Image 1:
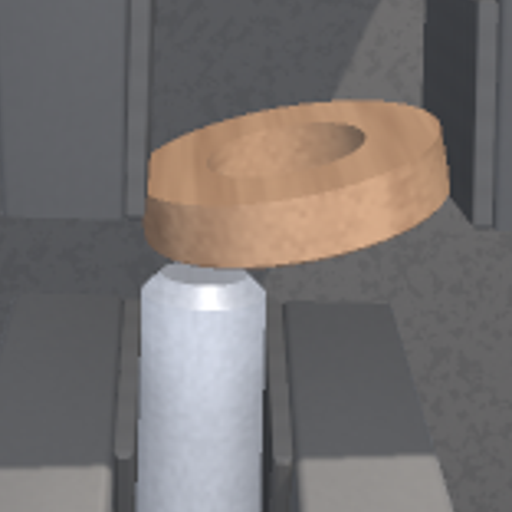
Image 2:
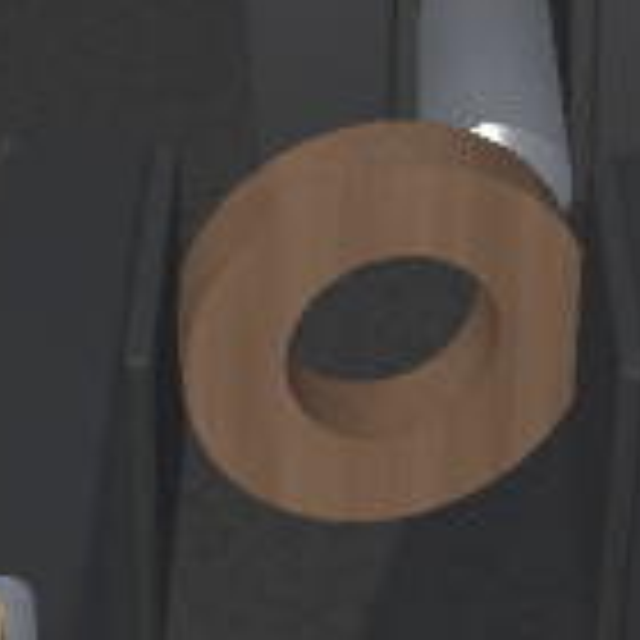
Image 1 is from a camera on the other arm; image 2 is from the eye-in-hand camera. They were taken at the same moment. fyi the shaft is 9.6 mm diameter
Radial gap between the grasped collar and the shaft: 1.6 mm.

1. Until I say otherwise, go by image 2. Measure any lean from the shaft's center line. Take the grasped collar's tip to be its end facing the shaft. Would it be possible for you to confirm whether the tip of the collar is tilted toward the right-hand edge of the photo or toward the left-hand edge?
It is tilted toward the left-hand edge.
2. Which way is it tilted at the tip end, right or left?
left
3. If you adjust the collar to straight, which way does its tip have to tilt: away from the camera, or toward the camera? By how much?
Toward the camera, 4.1 degrees
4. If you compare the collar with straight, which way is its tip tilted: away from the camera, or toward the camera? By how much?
Away from the camera, 4.1 degrees
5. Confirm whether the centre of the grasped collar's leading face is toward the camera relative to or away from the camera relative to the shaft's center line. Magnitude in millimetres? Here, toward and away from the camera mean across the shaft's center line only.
3 mm away
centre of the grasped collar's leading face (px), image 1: (296, 208)
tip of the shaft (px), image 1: (204, 272)
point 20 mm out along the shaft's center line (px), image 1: (211, 11)
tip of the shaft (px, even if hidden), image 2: (495, 204)
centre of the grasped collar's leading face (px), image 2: (376, 294)
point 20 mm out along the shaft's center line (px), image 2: (517, 469)
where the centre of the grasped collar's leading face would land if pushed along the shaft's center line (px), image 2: (376, 241)
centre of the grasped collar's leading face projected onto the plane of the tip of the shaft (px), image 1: (295, 264)
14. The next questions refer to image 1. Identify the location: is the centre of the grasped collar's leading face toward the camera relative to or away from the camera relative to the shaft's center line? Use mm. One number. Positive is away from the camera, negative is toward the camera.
4
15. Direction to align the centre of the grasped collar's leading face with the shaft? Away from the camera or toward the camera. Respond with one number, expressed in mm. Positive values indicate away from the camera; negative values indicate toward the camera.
-4
